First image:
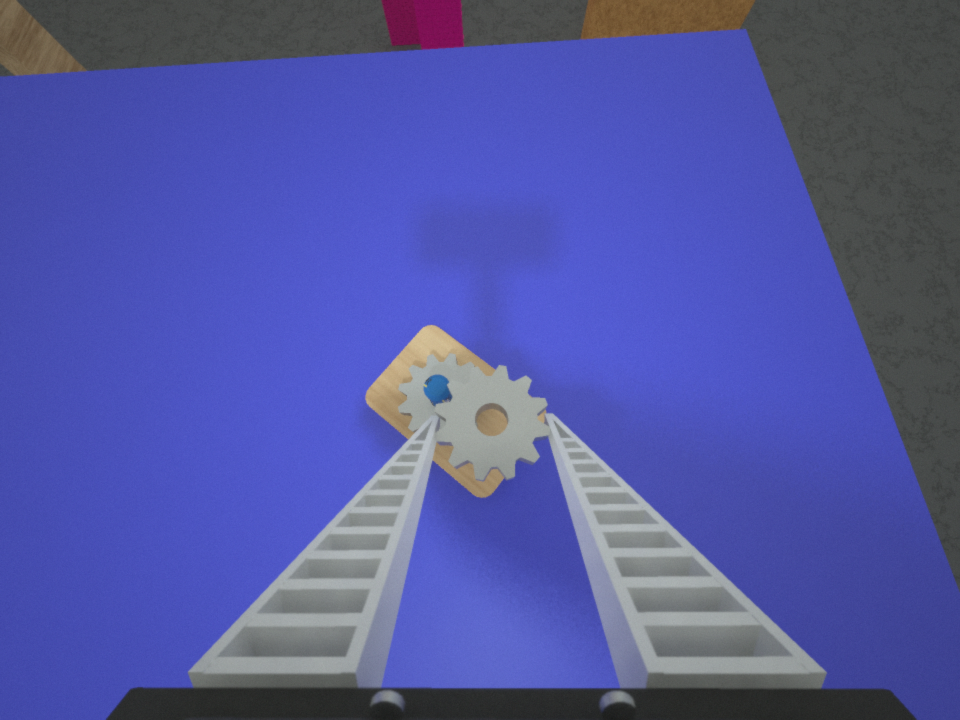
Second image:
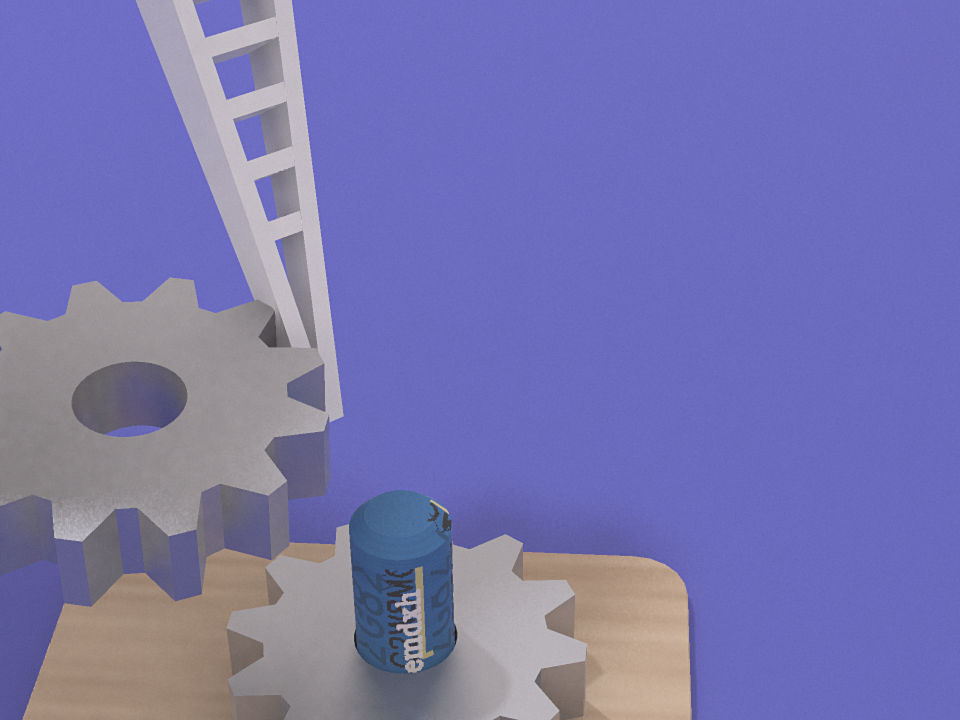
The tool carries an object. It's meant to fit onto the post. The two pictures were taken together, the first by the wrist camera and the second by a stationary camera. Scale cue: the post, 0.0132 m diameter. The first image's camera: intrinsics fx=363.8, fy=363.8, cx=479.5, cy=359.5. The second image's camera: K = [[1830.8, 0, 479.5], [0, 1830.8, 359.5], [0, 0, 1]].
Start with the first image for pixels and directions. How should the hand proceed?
Swing the object's top 4 degrees toward the bottom of the picture, pivoting on its leading end. Move the object 26.6 mm left and 19.3 mm toward the top of the picture. Then guide it straight on.

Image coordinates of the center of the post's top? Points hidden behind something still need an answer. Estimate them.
[436, 386]

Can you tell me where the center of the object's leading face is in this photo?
[491, 424]

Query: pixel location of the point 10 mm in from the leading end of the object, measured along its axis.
[491, 419]

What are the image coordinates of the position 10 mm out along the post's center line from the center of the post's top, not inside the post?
[433, 381]

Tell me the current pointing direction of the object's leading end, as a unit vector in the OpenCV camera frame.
[0.04, 0.37, 0.93]

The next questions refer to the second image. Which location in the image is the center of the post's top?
[399, 513]

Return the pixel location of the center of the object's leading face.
[136, 462]

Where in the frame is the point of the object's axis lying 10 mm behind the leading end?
[130, 402]

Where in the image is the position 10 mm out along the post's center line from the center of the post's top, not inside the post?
[396, 452]

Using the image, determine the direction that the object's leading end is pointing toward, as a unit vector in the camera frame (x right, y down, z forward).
[-0.04, 0.77, 0.64]

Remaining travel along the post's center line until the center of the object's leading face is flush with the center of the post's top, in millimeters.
8.0 mm

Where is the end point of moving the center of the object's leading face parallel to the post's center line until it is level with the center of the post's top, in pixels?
[144, 510]

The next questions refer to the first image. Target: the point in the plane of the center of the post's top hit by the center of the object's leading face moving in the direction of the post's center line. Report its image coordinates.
[491, 426]
